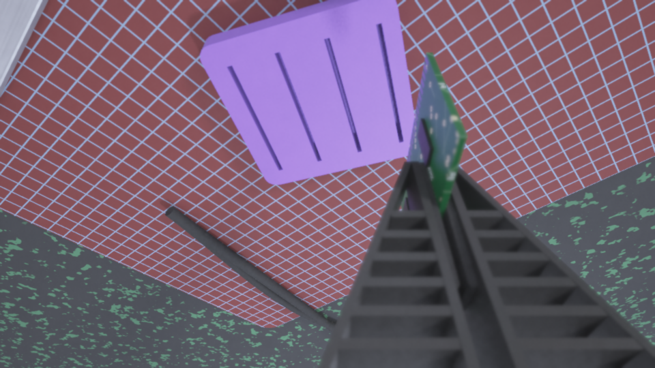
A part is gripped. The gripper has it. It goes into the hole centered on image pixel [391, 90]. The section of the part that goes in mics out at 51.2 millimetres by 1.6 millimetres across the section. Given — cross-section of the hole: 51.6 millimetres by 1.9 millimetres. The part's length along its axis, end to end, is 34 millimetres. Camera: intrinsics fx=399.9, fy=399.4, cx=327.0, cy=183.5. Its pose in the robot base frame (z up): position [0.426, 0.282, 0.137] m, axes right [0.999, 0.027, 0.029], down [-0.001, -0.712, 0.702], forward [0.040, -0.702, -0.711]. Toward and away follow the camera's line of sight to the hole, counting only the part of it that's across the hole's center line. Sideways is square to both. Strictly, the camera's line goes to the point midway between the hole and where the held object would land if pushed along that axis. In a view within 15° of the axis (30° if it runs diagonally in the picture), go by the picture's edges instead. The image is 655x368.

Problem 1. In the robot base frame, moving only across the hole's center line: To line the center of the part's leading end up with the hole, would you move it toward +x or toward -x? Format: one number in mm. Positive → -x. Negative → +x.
-0.2

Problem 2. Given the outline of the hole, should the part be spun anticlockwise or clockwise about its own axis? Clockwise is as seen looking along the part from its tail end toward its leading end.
Anticlockwise

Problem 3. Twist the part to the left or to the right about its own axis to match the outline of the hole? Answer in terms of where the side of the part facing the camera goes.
Left

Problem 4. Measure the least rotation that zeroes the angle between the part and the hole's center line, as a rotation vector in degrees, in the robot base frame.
[1, 2, 0]

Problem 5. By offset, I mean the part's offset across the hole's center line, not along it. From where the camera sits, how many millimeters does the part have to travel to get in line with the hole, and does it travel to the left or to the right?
2.7 mm, to the left

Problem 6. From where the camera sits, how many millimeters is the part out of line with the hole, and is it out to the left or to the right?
2.7 mm, to the right

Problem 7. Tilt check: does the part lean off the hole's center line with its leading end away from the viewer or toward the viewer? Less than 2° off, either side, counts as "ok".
ok

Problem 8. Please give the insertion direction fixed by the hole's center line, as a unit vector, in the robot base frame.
[0.00, 0.00, -1.00]

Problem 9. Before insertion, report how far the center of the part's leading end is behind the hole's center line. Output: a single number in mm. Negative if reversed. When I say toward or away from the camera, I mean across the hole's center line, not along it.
-7.5

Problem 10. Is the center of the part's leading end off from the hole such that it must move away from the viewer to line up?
Yes

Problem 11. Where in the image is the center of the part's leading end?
[413, 136]

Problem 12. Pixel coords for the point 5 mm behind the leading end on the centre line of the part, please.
[416, 147]

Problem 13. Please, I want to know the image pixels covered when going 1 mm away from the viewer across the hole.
2.3

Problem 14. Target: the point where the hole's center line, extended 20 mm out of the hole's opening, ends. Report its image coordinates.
[400, 122]

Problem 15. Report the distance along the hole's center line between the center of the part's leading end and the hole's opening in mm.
38.2 mm

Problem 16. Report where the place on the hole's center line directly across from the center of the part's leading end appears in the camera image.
[409, 157]

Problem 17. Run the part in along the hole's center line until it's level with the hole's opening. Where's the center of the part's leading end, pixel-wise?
[394, 70]
